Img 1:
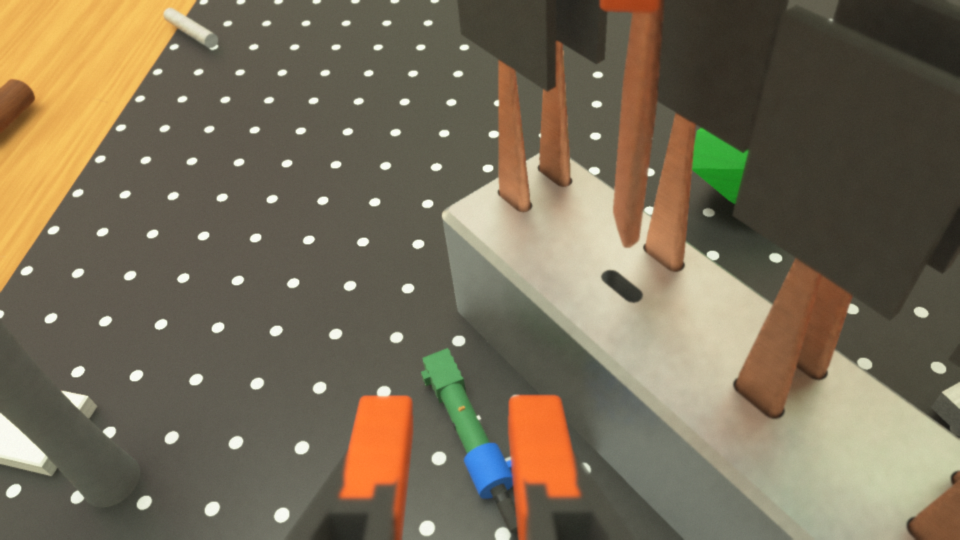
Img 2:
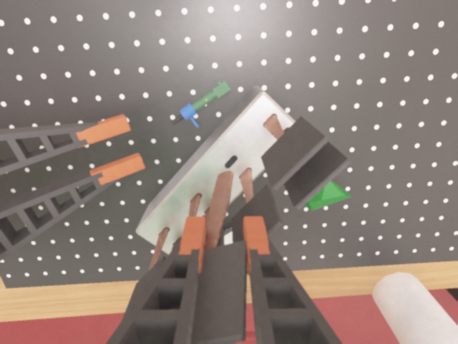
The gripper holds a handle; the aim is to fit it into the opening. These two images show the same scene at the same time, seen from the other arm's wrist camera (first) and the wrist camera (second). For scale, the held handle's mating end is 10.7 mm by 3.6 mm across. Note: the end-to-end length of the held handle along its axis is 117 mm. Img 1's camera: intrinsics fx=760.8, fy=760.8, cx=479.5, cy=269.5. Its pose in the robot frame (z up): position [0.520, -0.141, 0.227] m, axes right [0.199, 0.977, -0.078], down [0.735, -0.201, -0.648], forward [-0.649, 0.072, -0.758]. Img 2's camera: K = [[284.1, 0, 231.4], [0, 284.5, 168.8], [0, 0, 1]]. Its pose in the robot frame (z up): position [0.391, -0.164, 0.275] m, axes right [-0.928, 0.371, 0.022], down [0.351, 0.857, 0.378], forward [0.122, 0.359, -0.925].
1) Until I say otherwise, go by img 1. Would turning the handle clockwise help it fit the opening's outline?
No.
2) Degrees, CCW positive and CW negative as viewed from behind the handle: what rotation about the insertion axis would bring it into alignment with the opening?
29.7°
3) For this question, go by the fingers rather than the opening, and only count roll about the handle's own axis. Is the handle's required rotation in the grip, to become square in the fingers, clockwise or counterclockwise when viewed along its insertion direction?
Clockwise
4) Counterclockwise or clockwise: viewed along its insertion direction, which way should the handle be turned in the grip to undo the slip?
It should be turned clockwise in the grip.
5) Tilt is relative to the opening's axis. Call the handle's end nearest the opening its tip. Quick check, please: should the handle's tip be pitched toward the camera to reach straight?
Yes
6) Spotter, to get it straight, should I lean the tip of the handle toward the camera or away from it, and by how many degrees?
Toward the camera, 4.9°
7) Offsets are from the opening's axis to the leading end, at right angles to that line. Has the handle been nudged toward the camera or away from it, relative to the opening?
Toward it
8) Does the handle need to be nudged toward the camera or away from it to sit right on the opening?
Away from it
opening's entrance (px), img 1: [621, 285]
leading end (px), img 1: [624, 236]
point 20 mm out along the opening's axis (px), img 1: [627, 226]
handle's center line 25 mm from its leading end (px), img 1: [633, 152]
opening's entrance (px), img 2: [231, 161]
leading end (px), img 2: [226, 172]
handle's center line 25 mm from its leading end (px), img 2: [222, 190]
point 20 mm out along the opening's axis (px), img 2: [231, 172]
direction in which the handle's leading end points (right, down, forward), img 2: [0.06, -0.38, 0.92]
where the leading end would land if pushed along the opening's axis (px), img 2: [226, 161]
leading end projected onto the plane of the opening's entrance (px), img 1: [618, 297]
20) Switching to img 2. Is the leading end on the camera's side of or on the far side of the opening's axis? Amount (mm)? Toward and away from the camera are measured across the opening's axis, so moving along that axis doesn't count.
0.6 mm to the camera's side
